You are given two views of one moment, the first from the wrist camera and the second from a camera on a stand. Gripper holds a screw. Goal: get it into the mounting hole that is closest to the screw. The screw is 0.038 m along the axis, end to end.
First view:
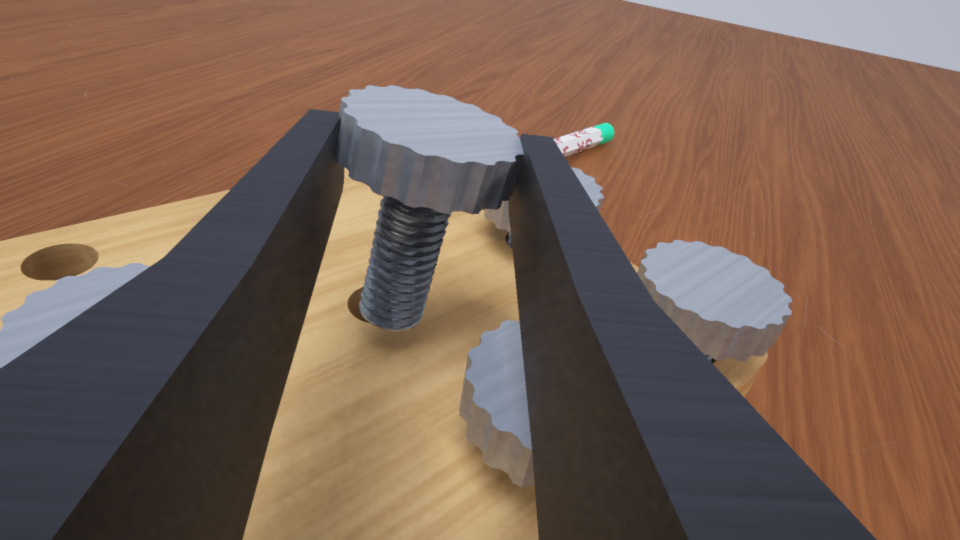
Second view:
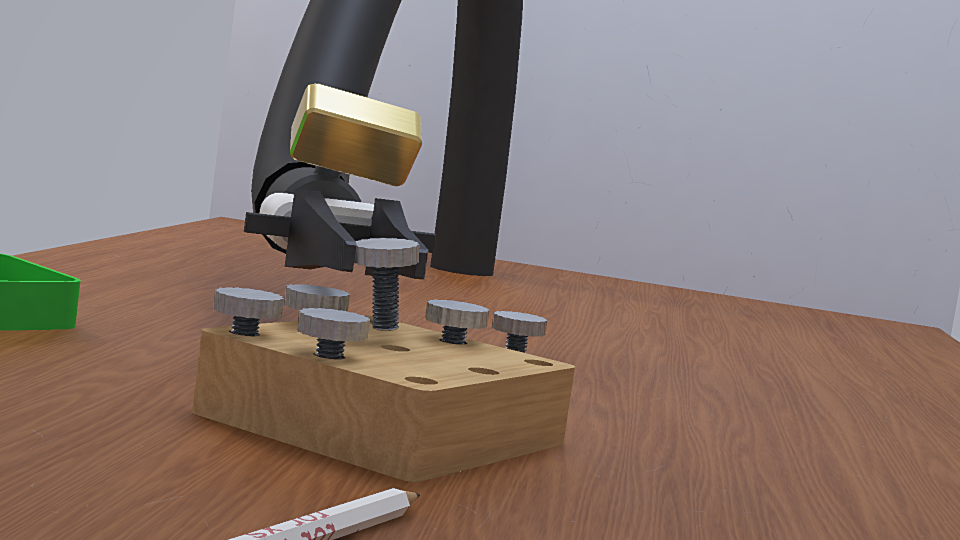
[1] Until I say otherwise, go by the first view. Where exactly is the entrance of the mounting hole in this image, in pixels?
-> (380, 303)

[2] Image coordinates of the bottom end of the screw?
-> (390, 312)

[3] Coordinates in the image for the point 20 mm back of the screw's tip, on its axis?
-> (413, 219)

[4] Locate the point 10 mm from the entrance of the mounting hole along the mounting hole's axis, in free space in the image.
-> (381, 263)

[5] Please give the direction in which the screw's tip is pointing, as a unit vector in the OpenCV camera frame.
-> [-0.27, 0.81, 0.52]

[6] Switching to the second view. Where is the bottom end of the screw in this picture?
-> (385, 328)

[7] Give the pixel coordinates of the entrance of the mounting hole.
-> (395, 348)

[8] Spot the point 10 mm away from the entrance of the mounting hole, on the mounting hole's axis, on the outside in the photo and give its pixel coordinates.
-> (398, 325)

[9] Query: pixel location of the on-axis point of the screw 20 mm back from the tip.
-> (385, 283)

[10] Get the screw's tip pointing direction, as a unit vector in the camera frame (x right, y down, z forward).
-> [-0.02, 0.98, 0.19]

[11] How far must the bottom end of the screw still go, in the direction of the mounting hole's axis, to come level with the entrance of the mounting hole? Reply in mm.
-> 7 mm

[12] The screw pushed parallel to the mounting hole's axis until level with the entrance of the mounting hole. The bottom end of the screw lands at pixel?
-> (383, 342)

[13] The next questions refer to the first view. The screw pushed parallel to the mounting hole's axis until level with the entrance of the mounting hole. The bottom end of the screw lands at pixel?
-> (388, 338)

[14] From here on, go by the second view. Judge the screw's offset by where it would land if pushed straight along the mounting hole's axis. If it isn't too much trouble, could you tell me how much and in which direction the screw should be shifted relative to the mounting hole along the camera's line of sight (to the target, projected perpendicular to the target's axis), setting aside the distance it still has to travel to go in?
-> 9 mm toward the camera

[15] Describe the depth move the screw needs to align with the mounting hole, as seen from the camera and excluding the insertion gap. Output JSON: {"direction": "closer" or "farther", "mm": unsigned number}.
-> {"direction": "closer", "mm": 9}

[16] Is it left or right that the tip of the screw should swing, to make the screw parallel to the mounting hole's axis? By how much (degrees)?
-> 7° left

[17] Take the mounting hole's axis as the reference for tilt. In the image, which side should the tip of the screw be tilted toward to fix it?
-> Left

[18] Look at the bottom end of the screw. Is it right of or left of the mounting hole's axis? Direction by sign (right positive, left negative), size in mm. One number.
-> -5

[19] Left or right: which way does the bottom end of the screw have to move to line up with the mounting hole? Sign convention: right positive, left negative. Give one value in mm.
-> 5

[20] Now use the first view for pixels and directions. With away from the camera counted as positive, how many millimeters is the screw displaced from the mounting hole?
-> -11 mm
